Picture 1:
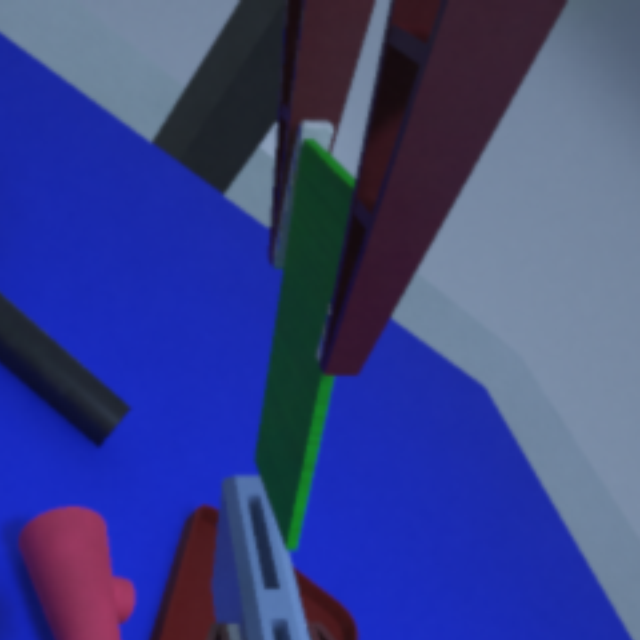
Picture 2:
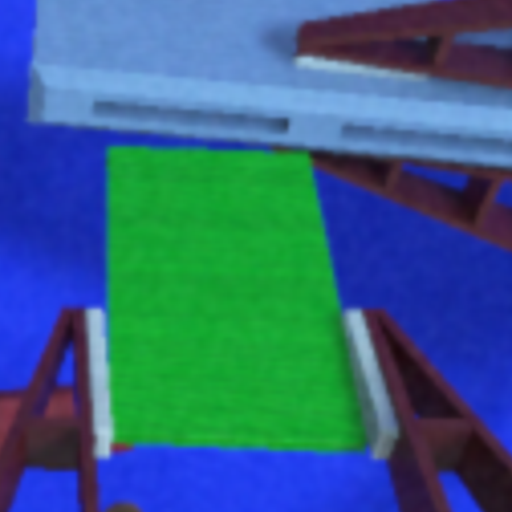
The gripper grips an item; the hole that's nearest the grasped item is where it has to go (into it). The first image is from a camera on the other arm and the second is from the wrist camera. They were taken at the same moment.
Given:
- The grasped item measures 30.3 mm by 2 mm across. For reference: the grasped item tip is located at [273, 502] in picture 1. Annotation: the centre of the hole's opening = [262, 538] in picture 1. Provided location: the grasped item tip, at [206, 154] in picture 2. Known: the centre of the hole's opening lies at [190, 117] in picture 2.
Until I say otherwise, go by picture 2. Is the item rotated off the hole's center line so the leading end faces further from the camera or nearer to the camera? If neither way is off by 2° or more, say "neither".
neither

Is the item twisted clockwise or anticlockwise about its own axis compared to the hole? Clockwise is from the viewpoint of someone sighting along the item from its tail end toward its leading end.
anticlockwise

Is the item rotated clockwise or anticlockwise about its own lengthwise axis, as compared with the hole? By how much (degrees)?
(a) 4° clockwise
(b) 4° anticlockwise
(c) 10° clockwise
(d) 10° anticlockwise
b

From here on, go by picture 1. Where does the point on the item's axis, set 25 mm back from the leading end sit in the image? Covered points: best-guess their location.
[295, 379]

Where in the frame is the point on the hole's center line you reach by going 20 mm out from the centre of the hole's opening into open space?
[275, 451]

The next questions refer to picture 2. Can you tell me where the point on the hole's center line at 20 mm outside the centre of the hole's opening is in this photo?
[197, 199]

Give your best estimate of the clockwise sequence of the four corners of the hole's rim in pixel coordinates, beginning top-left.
[93, 100], [291, 119], [286, 134], [90, 116]

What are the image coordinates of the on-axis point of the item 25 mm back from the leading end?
[218, 263]

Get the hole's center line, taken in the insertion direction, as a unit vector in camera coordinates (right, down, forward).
[0.05, -0.73, 0.68]

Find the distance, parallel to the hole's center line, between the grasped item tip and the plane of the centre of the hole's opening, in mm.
10 mm

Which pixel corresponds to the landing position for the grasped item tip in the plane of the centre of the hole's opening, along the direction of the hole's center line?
[203, 114]

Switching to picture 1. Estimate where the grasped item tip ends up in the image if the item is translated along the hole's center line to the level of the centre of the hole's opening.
[267, 544]
